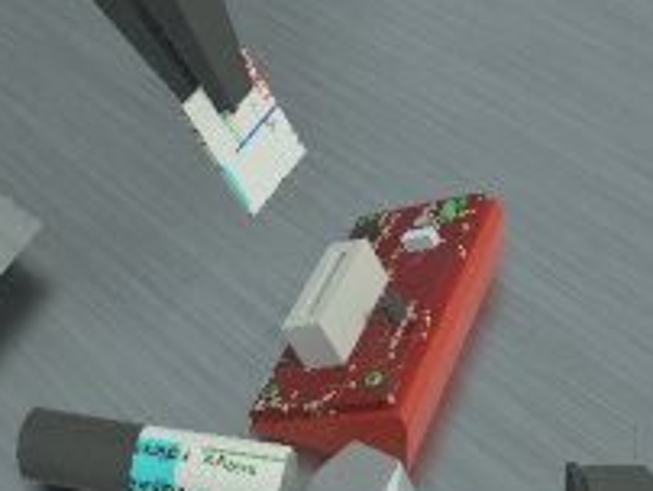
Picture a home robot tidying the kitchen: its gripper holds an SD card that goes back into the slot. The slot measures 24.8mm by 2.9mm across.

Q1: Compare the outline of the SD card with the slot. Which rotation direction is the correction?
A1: Counterclockwise
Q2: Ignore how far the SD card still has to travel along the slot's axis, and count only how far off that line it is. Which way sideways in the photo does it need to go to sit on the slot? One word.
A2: left
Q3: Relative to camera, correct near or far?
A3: Far
